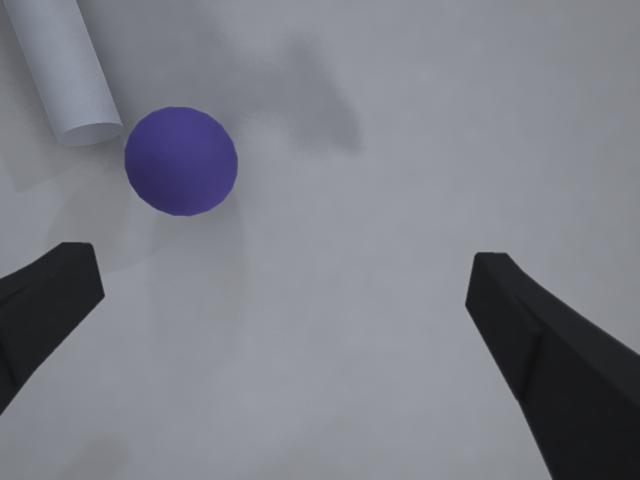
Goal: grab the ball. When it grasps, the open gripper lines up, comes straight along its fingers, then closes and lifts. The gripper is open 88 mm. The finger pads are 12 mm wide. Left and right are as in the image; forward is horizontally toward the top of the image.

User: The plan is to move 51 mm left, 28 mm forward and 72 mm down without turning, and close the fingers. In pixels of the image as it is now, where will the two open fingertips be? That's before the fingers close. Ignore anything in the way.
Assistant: (74, 178) and (285, 182)

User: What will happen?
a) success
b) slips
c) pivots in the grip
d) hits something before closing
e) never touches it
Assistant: a

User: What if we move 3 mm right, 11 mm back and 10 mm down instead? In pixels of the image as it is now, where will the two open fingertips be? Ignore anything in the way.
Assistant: (133, 307) and (463, 316)

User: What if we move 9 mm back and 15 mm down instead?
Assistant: (131, 293) and (448, 302)

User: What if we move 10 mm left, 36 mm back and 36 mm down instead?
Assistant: (135, 361) and (397, 368)

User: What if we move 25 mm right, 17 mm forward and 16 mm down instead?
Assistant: (218, 201) and (540, 209)

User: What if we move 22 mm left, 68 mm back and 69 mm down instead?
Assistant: (146, 405) and (354, 411)

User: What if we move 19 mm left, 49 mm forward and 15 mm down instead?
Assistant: (54, 83) and (380, 89)
